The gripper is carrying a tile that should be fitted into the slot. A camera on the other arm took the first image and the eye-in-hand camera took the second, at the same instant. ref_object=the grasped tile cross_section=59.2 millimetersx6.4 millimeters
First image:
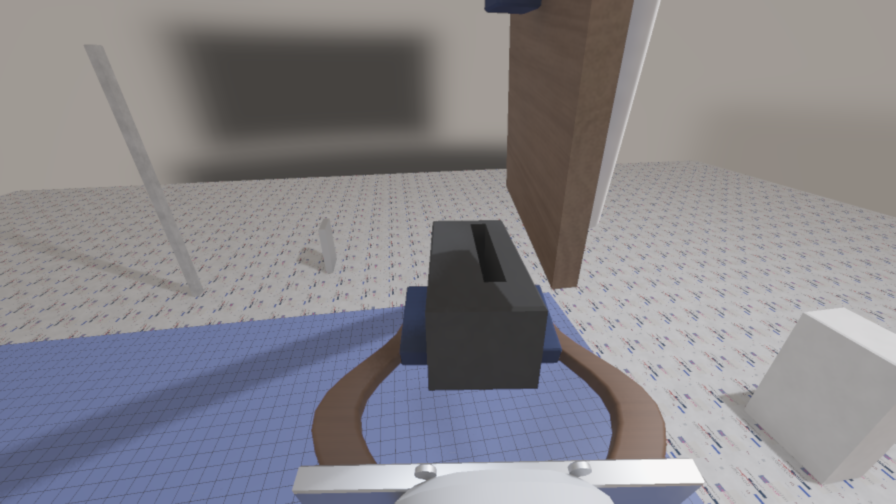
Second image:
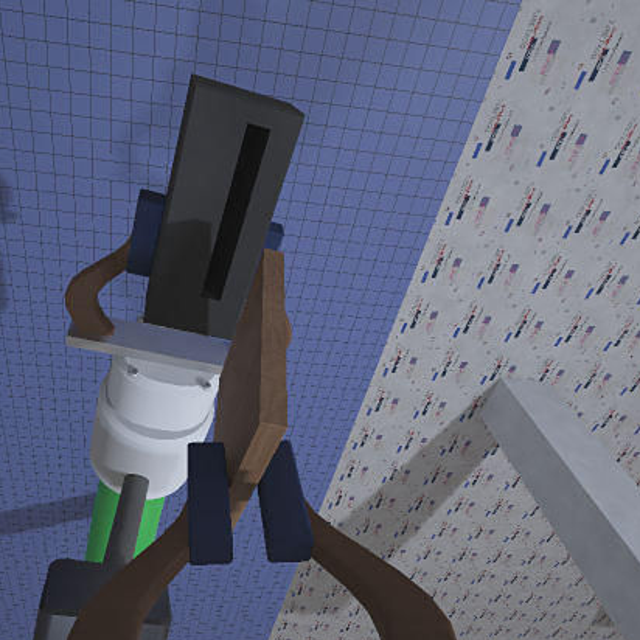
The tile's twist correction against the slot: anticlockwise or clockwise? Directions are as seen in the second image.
The twist correction is clockwise.

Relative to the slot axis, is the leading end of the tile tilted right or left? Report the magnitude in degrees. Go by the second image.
10° right

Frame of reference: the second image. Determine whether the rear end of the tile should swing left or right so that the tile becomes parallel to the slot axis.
Right

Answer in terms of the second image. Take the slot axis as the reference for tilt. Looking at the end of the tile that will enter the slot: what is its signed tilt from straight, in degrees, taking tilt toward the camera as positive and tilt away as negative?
9°

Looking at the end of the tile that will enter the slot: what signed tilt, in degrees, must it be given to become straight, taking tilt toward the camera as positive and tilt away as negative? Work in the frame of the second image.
-9°

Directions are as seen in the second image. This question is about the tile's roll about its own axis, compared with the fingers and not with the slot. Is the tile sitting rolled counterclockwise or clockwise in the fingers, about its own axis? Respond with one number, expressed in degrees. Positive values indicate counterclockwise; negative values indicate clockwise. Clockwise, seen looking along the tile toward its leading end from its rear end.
-12

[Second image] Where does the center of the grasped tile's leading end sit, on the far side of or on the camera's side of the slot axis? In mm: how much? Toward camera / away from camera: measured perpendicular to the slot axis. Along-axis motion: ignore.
29.8 mm to the far side

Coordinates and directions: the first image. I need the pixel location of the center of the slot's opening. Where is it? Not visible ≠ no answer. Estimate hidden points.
[484, 247]

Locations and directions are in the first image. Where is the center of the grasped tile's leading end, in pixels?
[533, 226]

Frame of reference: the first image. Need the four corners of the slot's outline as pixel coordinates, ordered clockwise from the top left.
[470, 223], [485, 223], [506, 281], [483, 282]

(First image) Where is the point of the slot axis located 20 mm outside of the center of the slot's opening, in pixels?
[486, 200]

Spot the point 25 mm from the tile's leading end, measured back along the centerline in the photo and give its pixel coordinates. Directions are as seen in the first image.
[540, 150]

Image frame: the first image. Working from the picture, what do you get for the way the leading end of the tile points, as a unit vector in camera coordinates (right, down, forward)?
[0.08, 0.80, 0.60]

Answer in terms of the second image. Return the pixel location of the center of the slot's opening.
[232, 220]

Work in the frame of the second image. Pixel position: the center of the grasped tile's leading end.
[247, 322]

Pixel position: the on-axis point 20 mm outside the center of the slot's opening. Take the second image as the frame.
[238, 239]

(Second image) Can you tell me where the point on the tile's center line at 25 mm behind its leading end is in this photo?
[245, 371]

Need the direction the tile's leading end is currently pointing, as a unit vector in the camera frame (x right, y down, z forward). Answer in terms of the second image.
[0.08, -0.73, 0.68]

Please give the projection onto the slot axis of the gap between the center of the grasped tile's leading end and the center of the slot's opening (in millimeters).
18.7

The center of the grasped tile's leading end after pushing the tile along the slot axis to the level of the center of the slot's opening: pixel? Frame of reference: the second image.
[242, 299]

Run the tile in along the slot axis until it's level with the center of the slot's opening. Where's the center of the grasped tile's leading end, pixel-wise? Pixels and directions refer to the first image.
[528, 277]

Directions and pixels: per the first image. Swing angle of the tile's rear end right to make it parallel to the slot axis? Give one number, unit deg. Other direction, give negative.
+2

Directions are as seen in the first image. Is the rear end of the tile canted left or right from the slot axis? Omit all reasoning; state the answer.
Left
